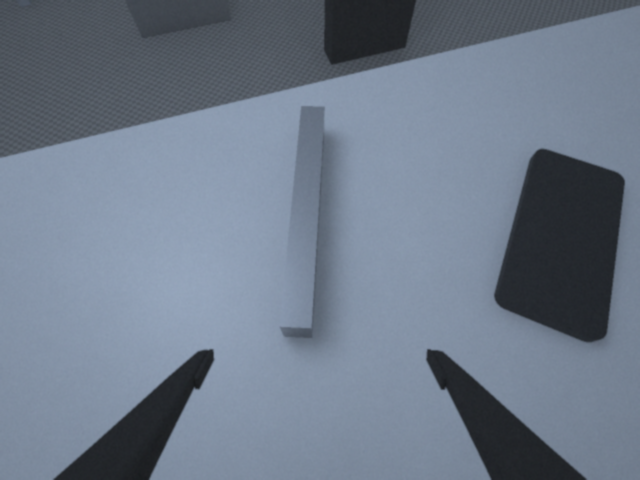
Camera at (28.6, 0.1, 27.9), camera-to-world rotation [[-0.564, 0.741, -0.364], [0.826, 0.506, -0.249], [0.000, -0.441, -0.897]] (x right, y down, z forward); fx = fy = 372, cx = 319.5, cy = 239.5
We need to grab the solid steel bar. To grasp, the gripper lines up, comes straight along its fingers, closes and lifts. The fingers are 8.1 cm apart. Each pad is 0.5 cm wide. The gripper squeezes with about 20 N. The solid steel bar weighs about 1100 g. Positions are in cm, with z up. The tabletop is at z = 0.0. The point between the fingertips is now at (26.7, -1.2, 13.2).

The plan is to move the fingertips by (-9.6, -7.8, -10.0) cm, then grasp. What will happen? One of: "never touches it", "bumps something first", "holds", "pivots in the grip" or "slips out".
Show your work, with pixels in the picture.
Open fingertips: (254, 209) and (359, 209)
Their height above the table: 3.2 cm
Way in: clear.
The fingers overlap it by 0.1 cm from their tips.
They meet a corner or a slope.
That's too steep for friction to hold.
Answer: slips out

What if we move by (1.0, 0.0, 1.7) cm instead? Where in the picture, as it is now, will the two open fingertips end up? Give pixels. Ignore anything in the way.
(180, 372) and (425, 372)

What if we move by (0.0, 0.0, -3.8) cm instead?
(234, 367) and (405, 367)
